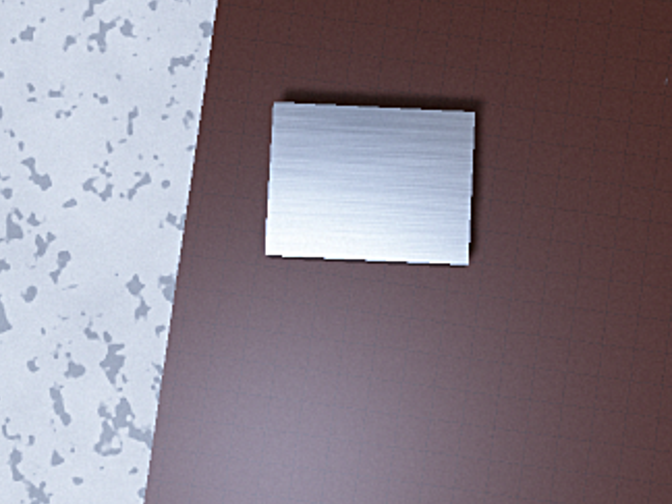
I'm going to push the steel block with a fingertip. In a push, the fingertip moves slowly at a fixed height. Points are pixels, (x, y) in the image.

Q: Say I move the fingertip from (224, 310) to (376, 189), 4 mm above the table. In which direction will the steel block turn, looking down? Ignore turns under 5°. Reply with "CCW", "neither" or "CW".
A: CW
